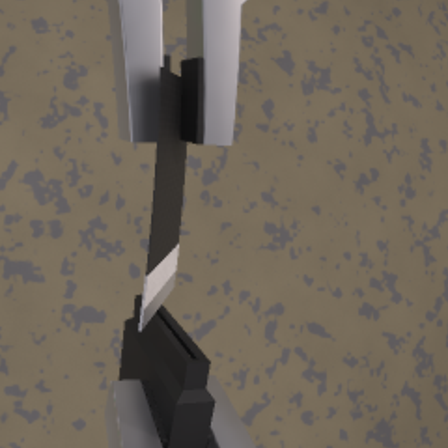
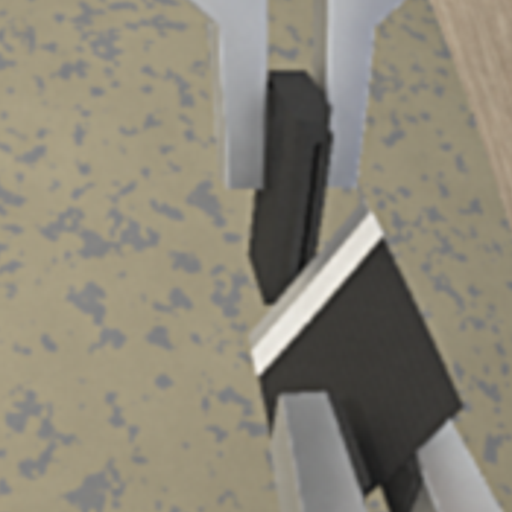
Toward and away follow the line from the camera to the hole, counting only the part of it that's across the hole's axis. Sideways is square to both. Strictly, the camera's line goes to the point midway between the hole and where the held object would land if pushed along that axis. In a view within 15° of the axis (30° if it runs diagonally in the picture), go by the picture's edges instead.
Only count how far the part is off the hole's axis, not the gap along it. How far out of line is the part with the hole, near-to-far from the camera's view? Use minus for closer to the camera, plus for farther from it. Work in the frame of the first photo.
+5.6 mm

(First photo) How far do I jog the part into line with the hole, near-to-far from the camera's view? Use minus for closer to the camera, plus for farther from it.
-5.6 mm

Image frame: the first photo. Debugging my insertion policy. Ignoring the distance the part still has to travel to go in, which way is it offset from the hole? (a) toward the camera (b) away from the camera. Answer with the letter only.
b

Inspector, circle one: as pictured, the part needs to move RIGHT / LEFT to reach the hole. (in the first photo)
Right

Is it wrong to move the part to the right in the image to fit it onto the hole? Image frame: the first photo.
No

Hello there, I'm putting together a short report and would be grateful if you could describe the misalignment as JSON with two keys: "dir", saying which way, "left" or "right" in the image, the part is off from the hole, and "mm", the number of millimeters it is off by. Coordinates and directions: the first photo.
{"dir": "left", "mm": 2.3}

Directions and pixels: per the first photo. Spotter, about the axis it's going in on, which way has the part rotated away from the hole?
Clockwise

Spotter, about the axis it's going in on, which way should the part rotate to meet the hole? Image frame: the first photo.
Counterclockwise

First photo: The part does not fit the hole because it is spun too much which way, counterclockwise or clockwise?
clockwise

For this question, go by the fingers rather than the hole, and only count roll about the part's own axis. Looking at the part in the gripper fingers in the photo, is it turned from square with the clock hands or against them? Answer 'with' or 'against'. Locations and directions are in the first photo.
with
